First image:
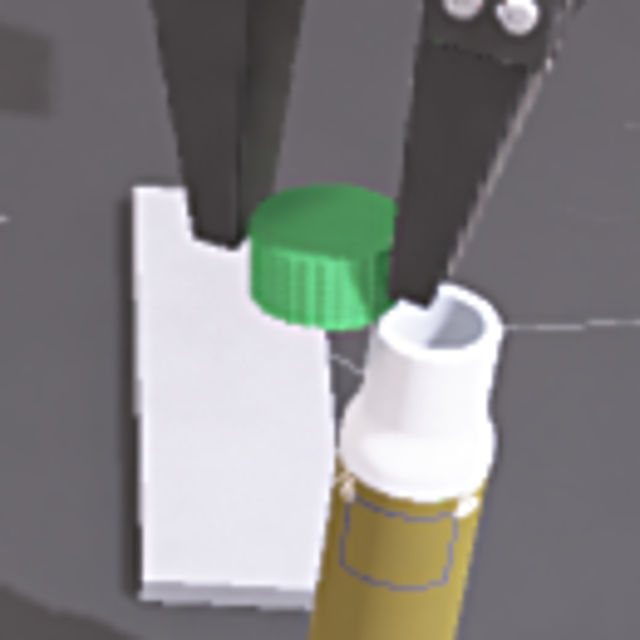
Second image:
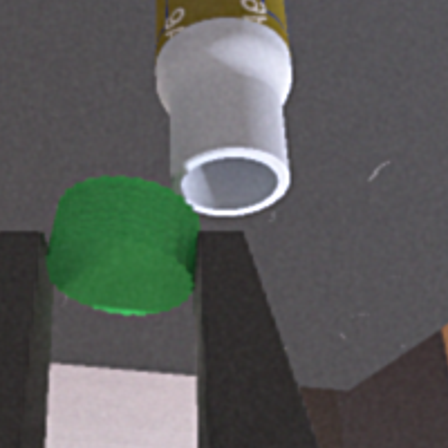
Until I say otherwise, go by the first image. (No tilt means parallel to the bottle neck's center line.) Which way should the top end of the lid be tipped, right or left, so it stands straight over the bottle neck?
It should be tipped right.

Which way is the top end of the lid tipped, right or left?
It's tipped left.

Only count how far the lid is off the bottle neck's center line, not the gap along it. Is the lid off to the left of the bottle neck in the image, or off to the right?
It's off to the left.

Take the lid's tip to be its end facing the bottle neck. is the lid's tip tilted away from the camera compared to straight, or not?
no
